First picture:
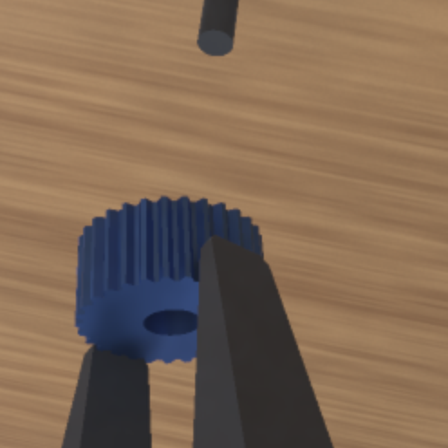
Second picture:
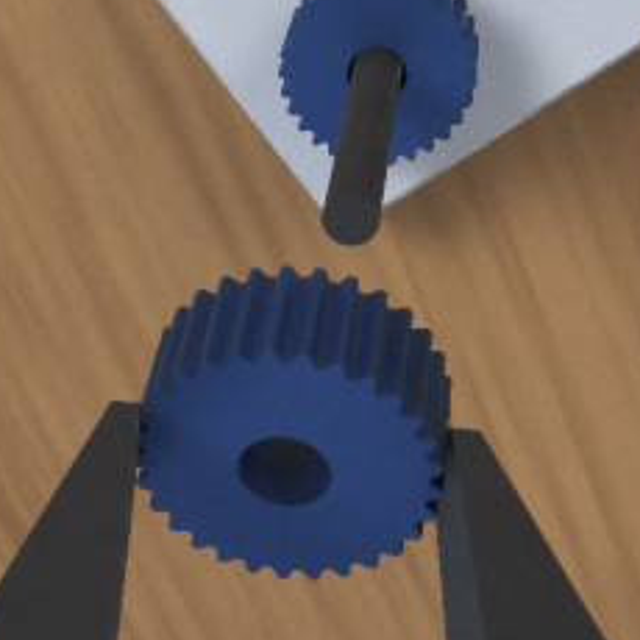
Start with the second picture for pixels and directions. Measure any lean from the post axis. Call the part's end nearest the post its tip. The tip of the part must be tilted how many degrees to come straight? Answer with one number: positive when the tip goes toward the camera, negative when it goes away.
-12°
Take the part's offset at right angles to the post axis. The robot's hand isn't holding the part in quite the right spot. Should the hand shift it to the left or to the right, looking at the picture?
It should shift it to the right.
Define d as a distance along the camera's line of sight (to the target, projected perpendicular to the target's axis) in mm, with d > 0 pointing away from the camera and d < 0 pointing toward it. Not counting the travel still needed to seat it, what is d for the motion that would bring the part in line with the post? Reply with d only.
1.4
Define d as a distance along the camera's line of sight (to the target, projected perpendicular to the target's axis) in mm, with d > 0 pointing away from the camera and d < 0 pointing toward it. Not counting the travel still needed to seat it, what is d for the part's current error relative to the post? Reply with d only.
-1.4
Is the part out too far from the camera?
No
